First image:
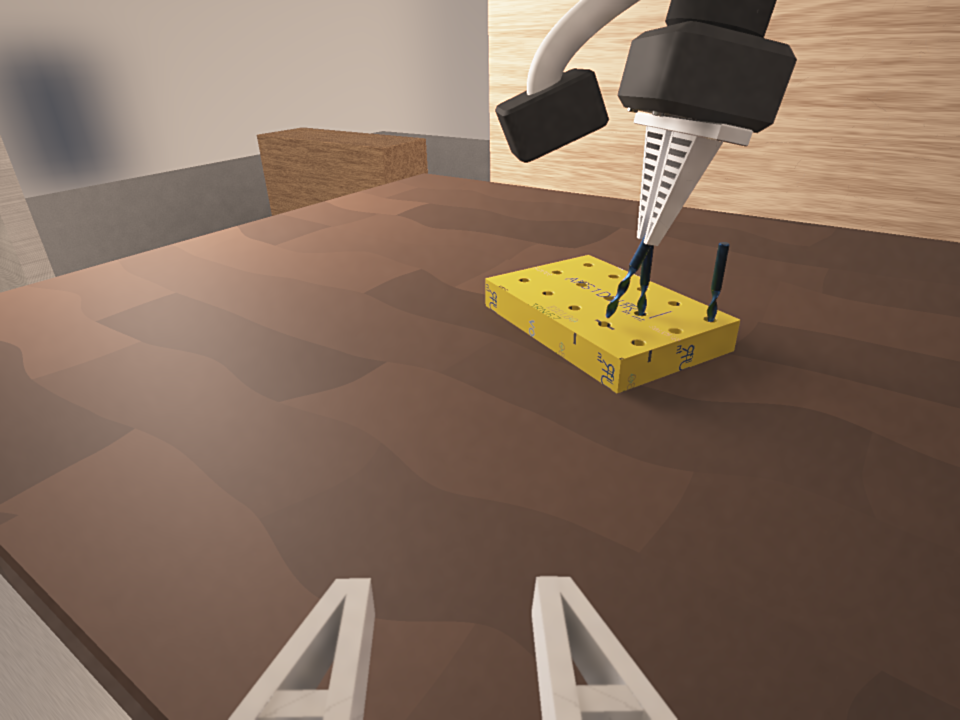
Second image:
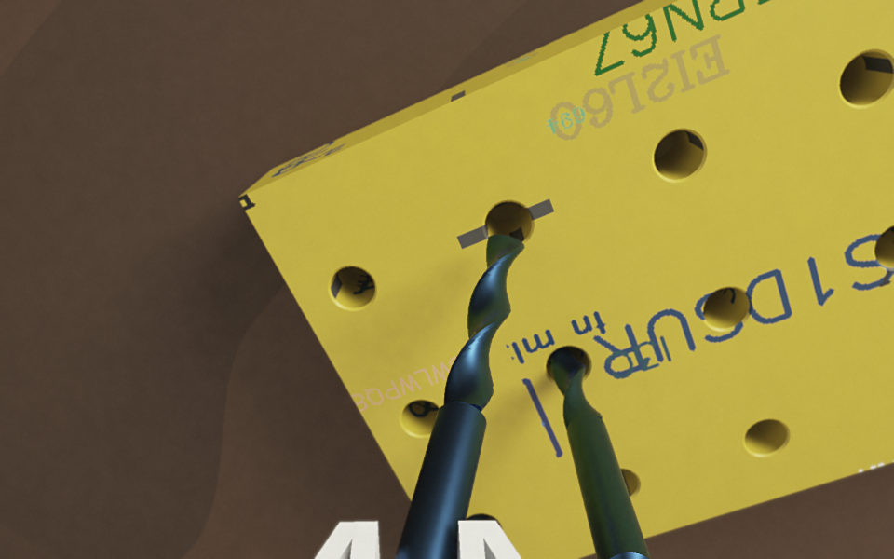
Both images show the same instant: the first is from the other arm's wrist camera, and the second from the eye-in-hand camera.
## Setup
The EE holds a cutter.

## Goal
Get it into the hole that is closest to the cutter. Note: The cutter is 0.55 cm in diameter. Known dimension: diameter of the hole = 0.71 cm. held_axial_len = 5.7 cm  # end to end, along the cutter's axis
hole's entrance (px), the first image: (604, 324)
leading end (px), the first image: (607, 315)
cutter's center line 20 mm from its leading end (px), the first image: (623, 285)
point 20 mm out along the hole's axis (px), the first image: (607, 289)
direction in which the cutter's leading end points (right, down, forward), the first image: [-0.30, 0.75, 0.59]
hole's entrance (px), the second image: (508, 225)
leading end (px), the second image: (506, 242)
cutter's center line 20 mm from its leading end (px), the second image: (481, 340)
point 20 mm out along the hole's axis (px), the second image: (518, 275)
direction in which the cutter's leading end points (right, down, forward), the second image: [0.22, -0.63, 0.75]
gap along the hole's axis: 5 mm
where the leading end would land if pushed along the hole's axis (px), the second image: (504, 231)
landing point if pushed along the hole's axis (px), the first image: (606, 324)

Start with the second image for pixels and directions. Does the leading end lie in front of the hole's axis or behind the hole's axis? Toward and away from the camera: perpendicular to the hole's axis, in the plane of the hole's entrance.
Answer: behind

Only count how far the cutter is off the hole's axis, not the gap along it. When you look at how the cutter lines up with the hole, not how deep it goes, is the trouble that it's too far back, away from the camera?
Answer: Yes

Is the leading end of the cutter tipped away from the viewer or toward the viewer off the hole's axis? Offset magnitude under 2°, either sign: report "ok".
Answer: toward

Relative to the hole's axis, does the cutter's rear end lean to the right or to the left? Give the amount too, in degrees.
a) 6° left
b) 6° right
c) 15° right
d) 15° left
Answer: d

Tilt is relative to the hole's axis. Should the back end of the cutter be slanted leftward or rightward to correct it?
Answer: It should be slanted rightward.

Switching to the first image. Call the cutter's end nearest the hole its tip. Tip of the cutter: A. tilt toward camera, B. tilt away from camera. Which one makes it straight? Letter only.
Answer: A

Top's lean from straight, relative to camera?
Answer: 5° toward the camera.
